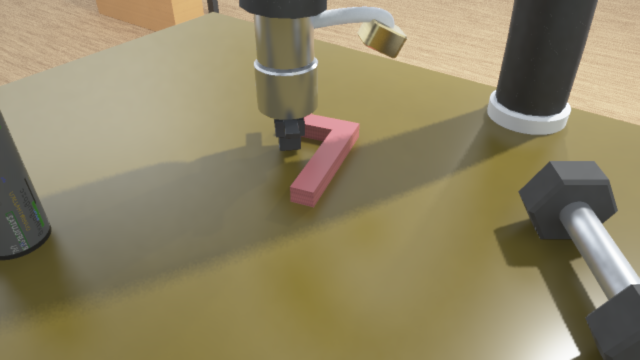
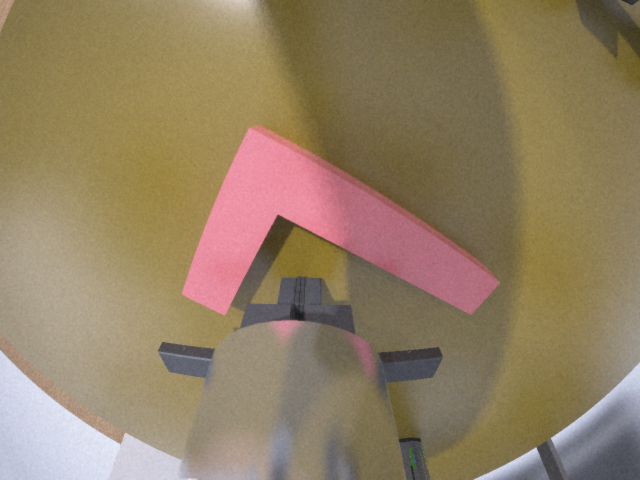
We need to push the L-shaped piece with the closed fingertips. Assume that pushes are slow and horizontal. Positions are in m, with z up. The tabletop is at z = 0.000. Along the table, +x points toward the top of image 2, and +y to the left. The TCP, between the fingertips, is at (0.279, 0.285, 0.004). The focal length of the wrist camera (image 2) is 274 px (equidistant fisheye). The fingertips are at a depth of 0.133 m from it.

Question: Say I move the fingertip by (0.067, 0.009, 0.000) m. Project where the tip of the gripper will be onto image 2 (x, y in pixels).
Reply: (272, 154)

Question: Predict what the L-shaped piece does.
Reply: It slides, and turns clockwise by about 25° (seen from above).

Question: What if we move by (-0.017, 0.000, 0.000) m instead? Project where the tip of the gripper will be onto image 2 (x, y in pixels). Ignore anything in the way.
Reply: (302, 320)
